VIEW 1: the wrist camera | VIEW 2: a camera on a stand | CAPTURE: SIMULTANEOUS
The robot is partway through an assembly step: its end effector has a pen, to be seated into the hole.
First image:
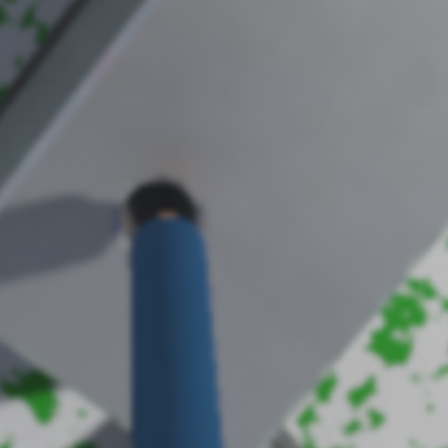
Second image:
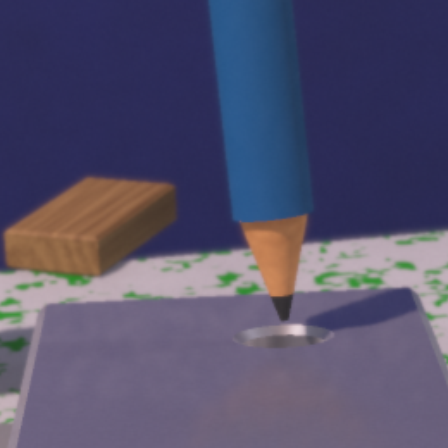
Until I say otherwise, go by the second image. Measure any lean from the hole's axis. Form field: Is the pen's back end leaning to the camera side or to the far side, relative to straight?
The back end leans 3° to the far side.
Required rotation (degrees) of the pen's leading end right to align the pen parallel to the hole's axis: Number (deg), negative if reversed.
-4
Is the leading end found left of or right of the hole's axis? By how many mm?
0 mm
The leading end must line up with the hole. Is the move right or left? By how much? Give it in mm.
0 mm
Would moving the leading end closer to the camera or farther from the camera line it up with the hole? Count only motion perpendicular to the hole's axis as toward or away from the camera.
Farther
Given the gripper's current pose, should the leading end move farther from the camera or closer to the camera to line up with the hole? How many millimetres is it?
Farther, 1 mm
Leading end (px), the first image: (166, 214)
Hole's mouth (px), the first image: (159, 220)
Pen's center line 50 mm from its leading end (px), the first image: (176, 434)
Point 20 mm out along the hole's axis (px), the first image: (157, 281)
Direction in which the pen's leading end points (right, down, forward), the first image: [-0.04, -0.44, 0.90]
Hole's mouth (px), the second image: (283, 336)
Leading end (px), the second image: (284, 320)
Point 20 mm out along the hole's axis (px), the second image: (275, 129)
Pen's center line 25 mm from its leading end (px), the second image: (256, 58)
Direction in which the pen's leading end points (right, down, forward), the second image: [0.12, 0.96, 0.25]
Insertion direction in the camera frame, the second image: [0.05, 0.95, 0.31]
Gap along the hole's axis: 2 mm
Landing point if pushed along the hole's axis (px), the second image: (285, 339)
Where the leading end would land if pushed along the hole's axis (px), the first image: (166, 208)
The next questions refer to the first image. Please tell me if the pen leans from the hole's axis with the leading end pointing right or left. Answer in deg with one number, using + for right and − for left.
-1
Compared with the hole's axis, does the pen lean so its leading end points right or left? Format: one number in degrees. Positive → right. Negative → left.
-1
